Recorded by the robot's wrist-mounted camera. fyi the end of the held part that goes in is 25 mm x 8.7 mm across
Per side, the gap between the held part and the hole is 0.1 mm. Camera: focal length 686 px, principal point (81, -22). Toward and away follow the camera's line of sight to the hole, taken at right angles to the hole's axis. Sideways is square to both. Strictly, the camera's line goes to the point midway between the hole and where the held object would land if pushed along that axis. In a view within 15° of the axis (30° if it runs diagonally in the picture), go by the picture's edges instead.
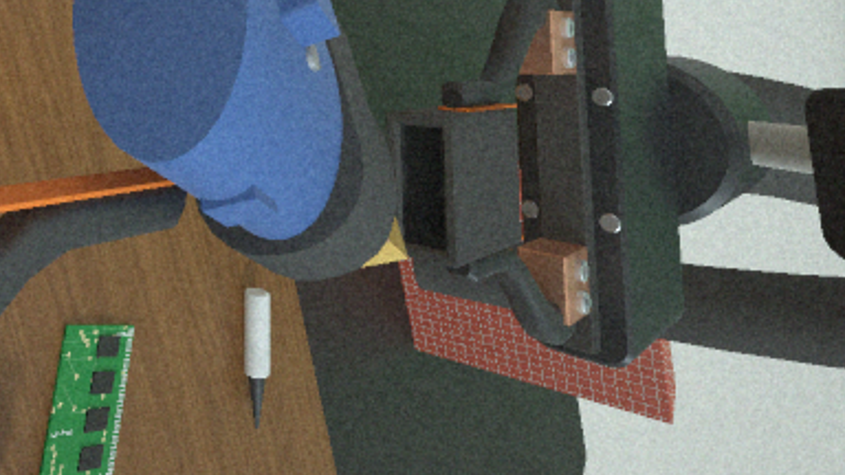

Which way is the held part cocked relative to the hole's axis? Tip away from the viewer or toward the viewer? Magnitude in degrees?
21 deg away
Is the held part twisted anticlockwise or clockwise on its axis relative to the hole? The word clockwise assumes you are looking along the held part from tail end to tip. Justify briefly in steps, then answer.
Across its tip, its midline runs from (346, 202) to (388, 193)
Matched to the hole, that would run from (345, 194) to (389, 202)
So it's rolled about 25° anticlockwise
Answer: anticlockwise
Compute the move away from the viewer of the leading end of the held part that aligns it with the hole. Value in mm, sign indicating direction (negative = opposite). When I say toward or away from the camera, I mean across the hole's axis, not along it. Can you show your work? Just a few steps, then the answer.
Tip at (367, 198), hole at (420, 186)
Gap along the axis ≈ 21.5 mm
Pushed straight in, it lands at (420, 185)
Its miss has a component of 0.2 px toward the viewer
Scale that way ≈ 4.41 px/mm
Offset = 0.2 / 4.41 = 0.0 mm
Answer: 0.0
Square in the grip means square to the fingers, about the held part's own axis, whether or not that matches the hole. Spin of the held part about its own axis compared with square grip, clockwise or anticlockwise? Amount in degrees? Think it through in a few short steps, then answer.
Across its tip, its midline runs from (346, 202) to (388, 193)
Square in the fingers, that would run from (345, 193) to (389, 202)
So it's rolled about 26° anticlockwise
Answer: 26 deg anticlockwise
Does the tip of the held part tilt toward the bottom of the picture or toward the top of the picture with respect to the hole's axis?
down
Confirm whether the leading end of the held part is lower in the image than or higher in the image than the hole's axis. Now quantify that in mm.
0.1 mm higher
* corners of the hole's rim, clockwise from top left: (397, 124), (439, 128), (443, 252), (401, 242)
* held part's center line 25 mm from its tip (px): (323, 155)
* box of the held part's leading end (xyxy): [331, 136, 408, 265]
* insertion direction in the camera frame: [0.79, 0.07, 0.61]
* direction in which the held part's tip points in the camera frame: [0.57, 0.50, 0.65]
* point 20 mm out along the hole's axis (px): (371, 197)
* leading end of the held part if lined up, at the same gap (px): (366, 198)
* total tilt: 28 deg
